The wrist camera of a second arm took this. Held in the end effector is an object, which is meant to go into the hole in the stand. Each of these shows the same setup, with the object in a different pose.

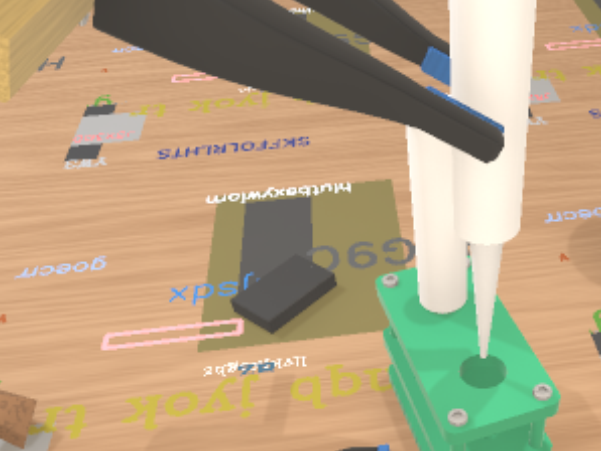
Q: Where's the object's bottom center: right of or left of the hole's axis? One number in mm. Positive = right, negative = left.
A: 0.0
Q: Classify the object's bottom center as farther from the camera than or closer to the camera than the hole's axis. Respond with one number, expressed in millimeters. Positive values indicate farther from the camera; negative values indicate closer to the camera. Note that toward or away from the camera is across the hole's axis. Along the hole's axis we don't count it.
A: 0.0
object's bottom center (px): (483, 356)
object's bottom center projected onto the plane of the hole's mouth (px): (483, 371)

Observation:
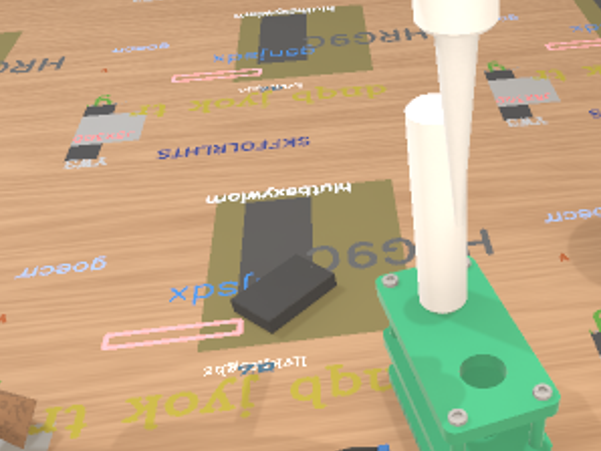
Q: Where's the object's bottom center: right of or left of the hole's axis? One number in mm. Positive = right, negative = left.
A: -7.5
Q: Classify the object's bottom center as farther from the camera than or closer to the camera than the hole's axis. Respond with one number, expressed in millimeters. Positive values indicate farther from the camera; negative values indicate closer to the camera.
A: 0.2
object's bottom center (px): (458, 224)
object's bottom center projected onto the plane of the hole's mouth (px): (460, 370)

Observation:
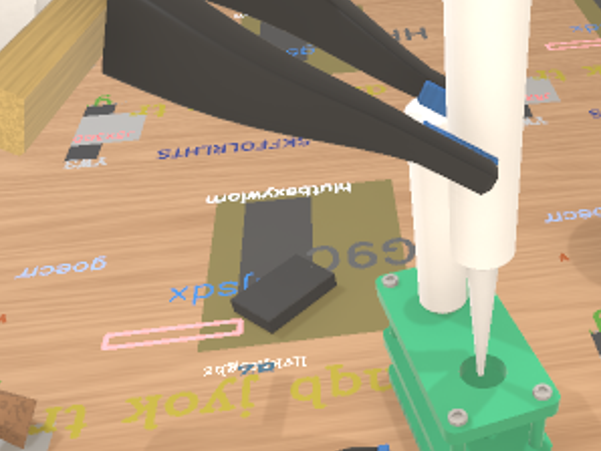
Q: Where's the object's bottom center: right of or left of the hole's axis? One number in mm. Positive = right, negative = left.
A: -0.8
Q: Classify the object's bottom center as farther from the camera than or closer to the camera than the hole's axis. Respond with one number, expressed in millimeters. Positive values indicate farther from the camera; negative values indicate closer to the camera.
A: -1.5
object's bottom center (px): (480, 373)
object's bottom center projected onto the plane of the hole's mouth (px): (480, 374)

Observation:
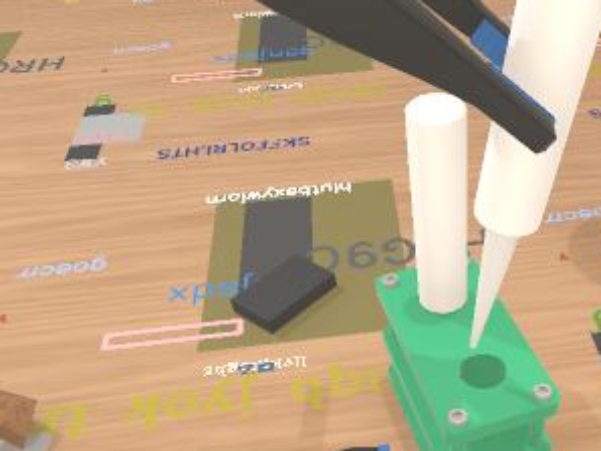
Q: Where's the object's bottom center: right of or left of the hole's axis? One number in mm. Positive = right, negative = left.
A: -3.4
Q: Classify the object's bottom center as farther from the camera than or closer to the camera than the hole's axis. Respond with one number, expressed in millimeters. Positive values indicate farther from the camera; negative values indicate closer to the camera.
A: -0.9
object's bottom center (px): (473, 346)
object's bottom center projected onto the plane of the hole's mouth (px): (472, 372)

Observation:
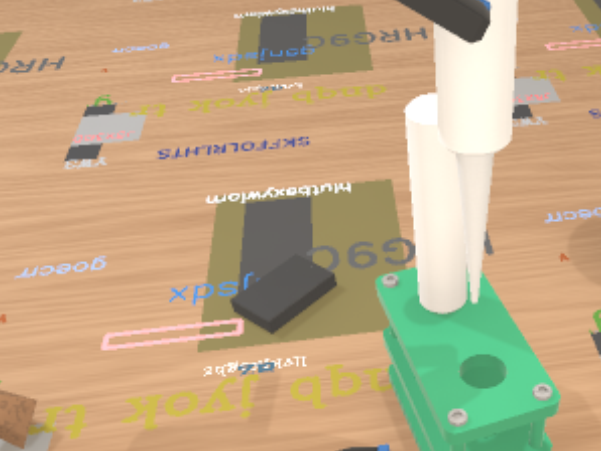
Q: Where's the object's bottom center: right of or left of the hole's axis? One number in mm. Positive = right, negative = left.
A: -3.1
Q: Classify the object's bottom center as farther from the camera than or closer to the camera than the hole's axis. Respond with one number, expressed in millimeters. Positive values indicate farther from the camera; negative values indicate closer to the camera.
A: 0.3
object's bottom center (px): (474, 301)
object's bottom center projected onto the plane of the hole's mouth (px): (474, 370)

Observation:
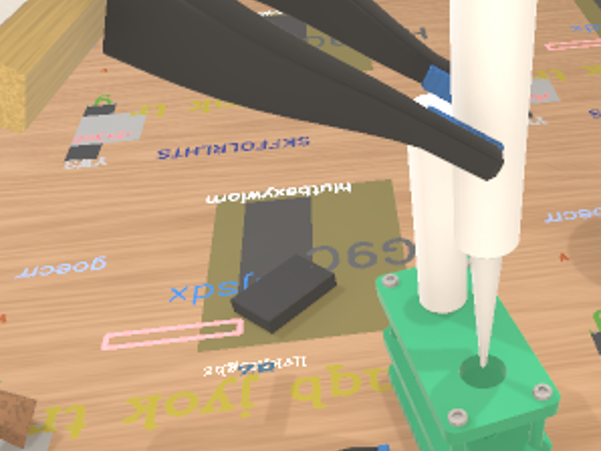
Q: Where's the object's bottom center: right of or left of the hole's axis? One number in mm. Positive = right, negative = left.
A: 0.0
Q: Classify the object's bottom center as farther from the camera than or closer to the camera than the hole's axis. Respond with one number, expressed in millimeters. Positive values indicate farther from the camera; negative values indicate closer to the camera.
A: -0.1
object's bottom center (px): (483, 364)
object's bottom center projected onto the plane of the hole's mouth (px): (483, 371)

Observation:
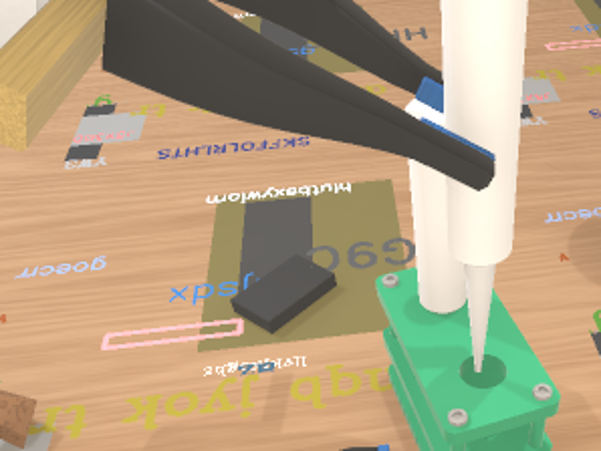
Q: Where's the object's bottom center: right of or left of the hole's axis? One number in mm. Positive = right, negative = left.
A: -1.7
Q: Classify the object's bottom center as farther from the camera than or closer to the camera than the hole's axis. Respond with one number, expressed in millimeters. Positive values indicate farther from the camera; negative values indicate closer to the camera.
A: -0.1
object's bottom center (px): (478, 370)
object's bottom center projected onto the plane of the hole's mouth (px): (478, 371)
